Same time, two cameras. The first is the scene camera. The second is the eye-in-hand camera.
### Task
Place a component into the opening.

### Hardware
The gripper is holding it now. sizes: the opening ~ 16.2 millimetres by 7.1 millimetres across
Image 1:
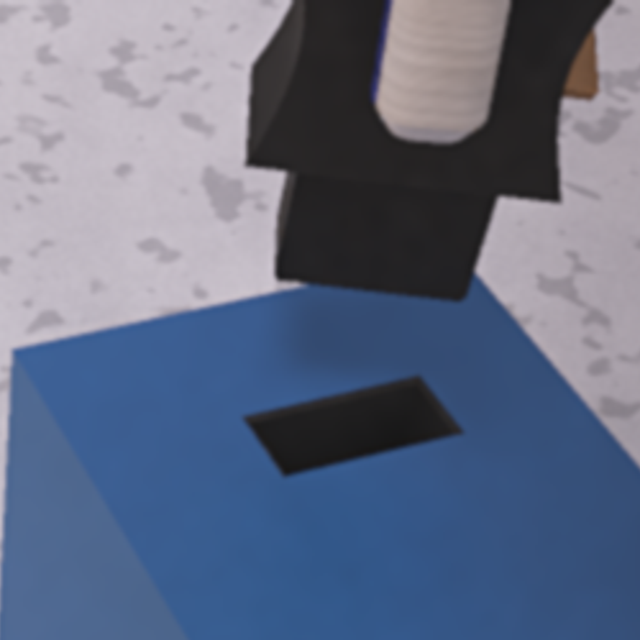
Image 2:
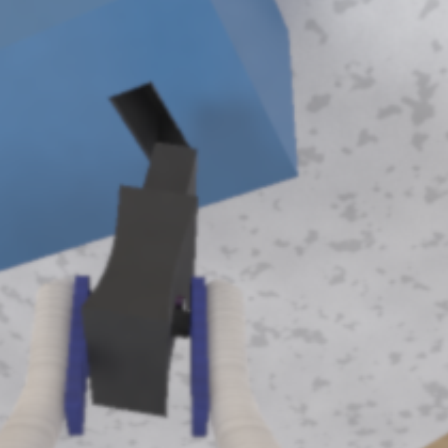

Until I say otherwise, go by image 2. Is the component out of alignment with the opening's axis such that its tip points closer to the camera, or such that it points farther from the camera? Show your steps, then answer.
If it were straight, the component would be seen about 43° from end-on
It's seen about 46° from end-on
Its rear end leans 46 - 43 = 3° farther from the camera, so its tip points closer to the camera
Answer: closer

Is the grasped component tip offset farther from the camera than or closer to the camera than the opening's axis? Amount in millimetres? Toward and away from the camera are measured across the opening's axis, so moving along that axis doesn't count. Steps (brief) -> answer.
Image 2: tip at [176, 180], opening at [152, 127]
Image 1: tip at [368, 263], opening at [353, 424]
Let g be the gap along the axis, d the offset away from image 2's camera, and s the offset to the right in image 2
s ≈ 4.5 mm
In image 2 it looks 8.0 mm out along the axis: 0.64 g + 0.77 d - 0.02 s = 8.0
In image 1 it looks -1.2 mm across the axis (right is positive): 1.0 d - 0.09 s = -1.2
Solving: g = 13.6 mm, d = -0.8 mm
Answer: closer, 0.8 mm

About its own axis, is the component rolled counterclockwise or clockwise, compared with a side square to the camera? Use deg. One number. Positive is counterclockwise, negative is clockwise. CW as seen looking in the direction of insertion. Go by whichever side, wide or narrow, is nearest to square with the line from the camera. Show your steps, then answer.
Across its tip, its midline runs from [157, 177] to [196, 183]
Square to the camera, that would run from [157, 175] to [195, 185]
So it's rolled about 10° counterclockwise
Answer: 10

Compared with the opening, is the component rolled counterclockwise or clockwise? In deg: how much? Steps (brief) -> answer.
Across its tip, its midline runs from [157, 177] to [196, 183]
Matched to the opening, that would run from [159, 184] to [194, 176]
So it's rolled about 27° clockwise
Answer: clockwise, 27 degrees
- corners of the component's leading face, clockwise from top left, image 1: [279, 225], [458, 246], [459, 302], [277, 281]
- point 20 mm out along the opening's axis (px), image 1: [389, 233]
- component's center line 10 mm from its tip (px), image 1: [392, 174]
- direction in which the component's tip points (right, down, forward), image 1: [-0.06, 0.58, 0.81]
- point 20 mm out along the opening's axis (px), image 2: [146, 210]
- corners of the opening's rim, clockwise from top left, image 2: [111, 98], [150, 84], [191, 154], [155, 166]
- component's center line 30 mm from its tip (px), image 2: [137, 328]
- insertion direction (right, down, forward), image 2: [0.04, -0.79, 0.61]
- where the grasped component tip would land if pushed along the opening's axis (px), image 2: [179, 125]
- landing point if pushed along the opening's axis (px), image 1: [345, 390]

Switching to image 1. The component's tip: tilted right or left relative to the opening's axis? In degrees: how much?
left, 3 degrees

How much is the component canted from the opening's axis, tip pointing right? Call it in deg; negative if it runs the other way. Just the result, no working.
-3
